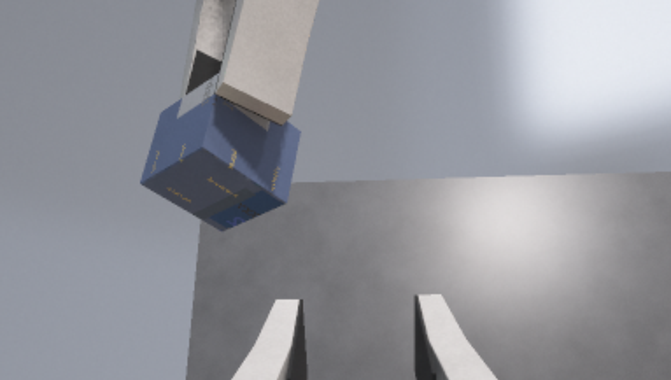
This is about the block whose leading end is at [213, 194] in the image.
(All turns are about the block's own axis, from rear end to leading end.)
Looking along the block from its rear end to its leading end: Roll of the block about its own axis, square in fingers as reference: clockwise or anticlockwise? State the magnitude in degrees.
15 deg anticlockwise
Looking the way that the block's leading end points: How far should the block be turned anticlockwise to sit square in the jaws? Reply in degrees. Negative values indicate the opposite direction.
-15
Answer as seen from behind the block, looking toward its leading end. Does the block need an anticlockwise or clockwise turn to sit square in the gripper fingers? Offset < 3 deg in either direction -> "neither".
Clockwise
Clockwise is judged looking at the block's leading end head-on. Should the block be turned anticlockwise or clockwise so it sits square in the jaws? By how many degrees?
15 deg anticlockwise
